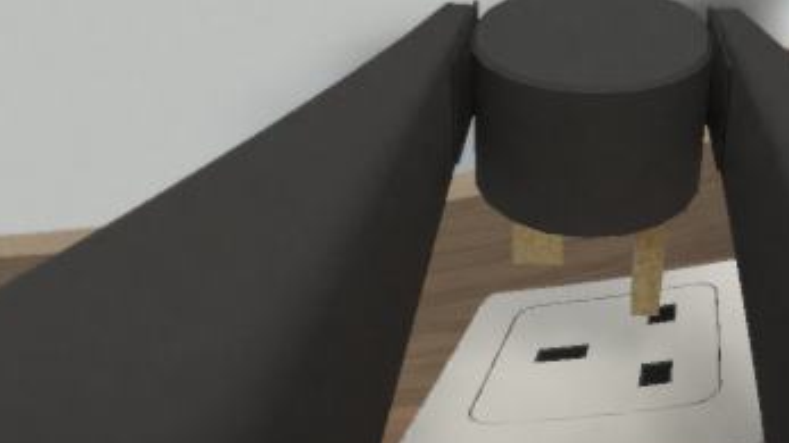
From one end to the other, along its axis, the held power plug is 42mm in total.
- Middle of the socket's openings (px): [604, 348]
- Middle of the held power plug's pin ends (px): [584, 260]
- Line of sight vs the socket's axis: 63 degrees
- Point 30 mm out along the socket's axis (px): [571, 191]
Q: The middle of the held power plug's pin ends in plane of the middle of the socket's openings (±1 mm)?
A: No
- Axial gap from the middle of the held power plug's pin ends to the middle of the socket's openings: 18 mm
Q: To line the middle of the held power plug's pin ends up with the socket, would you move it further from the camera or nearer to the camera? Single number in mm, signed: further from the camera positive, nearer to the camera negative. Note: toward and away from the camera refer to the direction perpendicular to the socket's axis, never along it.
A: 1
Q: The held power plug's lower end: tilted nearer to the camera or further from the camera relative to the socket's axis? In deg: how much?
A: 18 degrees further
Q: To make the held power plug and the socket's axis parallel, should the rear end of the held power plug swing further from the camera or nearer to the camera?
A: Further
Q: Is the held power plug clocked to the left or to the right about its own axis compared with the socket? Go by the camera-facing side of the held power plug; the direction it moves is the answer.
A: Right
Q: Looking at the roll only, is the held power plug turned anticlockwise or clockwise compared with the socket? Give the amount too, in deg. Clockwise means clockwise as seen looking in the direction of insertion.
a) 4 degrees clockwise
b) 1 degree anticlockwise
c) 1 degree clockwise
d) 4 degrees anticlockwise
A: d
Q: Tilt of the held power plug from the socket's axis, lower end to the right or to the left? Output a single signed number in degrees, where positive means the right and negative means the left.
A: -11
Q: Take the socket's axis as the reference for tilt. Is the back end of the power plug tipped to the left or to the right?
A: right
